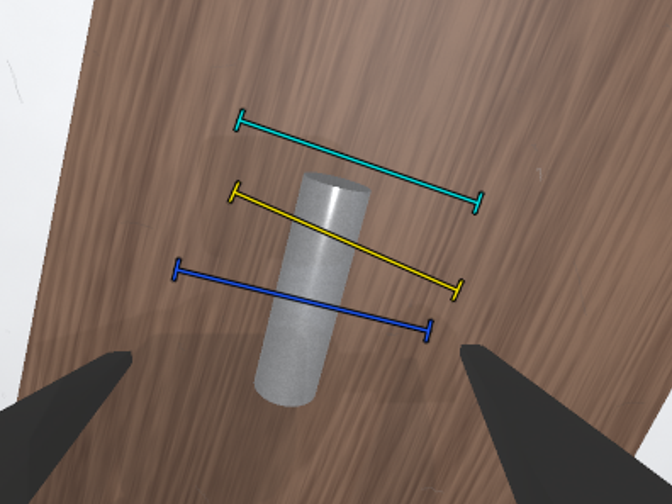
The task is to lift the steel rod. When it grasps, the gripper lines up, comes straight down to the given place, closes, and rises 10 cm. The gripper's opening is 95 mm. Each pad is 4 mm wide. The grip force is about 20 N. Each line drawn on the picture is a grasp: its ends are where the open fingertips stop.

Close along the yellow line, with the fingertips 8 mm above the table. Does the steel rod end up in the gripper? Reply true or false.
true
